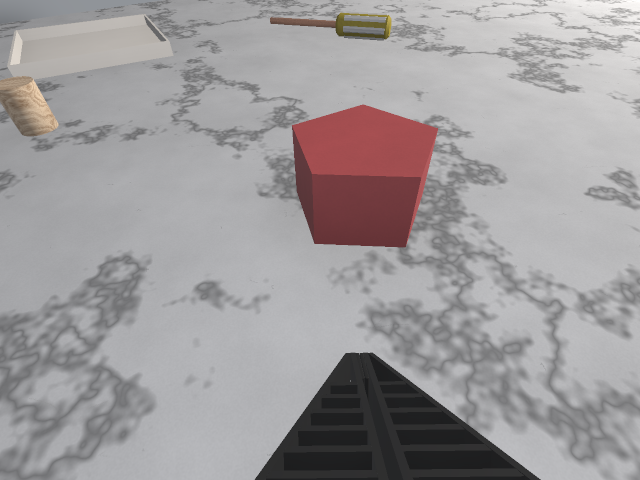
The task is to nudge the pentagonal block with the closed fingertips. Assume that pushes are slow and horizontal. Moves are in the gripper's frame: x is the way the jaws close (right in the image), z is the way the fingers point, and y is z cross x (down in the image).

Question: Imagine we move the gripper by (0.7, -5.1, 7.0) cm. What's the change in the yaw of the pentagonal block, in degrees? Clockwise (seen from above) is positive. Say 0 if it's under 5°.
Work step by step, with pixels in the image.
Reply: The push goes from (359, 366) to (359, 205).
In the image, it goes mostly up.
The center of mass is at (361, 175). Projected to the push's height, it's at (360, 193).
The push's line passes through the center of mass.
Pushing up, through the center of mass, slides it with almost no turn.
Answer: 0

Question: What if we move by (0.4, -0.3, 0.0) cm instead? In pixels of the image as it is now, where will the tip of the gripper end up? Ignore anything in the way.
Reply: (370, 357)

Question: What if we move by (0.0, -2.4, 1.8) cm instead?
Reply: (354, 282)
